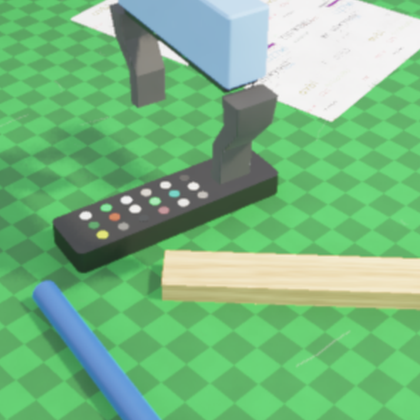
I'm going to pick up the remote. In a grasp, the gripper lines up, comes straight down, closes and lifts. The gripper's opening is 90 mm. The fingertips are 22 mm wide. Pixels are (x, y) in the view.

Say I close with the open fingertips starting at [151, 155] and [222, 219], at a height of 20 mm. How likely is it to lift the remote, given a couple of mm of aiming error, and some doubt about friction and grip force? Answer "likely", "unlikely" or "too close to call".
unlikely
